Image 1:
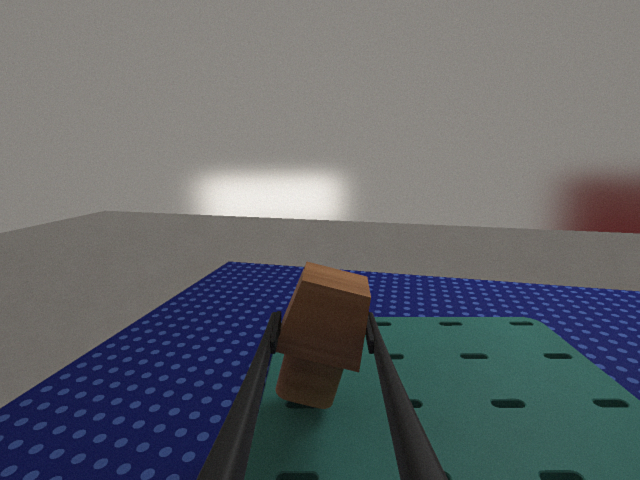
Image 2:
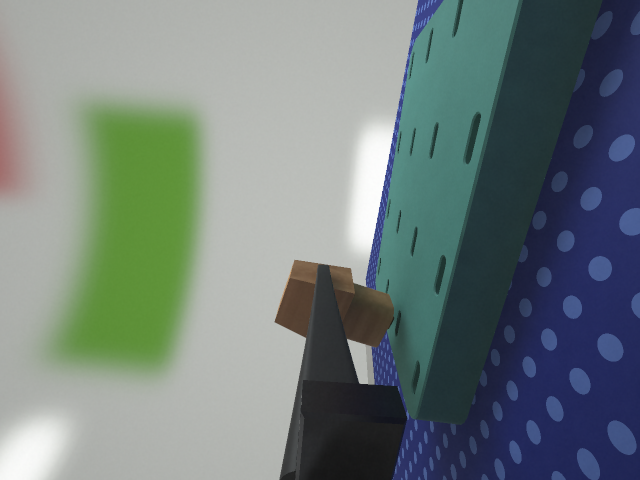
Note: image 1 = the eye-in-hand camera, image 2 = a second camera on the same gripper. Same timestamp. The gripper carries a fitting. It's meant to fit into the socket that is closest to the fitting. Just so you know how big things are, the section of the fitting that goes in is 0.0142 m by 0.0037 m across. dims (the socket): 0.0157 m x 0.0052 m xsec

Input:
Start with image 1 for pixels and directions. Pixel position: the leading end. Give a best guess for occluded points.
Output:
[302, 396]
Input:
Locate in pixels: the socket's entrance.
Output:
[302, 403]
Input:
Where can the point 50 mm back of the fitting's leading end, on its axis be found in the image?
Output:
[329, 305]
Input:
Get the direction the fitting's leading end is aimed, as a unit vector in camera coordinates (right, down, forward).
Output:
[-0.25, 0.92, 0.30]
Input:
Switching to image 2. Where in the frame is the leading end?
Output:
[391, 322]
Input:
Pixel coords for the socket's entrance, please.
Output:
[397, 323]
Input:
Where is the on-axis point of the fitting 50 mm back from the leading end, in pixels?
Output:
[307, 296]
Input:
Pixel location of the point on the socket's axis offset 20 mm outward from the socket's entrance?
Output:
[362, 320]
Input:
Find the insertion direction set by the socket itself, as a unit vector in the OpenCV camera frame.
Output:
[0.99, 0.10, -0.04]
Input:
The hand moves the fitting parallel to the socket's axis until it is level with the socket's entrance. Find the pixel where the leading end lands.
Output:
[397, 323]
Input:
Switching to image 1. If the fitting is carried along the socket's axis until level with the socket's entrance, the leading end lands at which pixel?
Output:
[302, 403]
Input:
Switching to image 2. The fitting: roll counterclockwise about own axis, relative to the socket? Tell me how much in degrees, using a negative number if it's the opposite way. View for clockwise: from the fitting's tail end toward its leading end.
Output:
-2
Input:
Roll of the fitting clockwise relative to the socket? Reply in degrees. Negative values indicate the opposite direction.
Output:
2
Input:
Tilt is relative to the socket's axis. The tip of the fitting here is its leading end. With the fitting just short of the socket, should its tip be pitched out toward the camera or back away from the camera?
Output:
Out toward the camera
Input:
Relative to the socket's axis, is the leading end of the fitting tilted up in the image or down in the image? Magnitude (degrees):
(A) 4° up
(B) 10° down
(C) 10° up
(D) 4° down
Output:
B
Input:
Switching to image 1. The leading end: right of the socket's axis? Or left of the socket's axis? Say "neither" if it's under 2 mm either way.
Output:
neither
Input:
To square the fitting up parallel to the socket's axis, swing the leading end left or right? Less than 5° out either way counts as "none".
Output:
right
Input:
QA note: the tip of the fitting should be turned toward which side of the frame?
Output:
Right
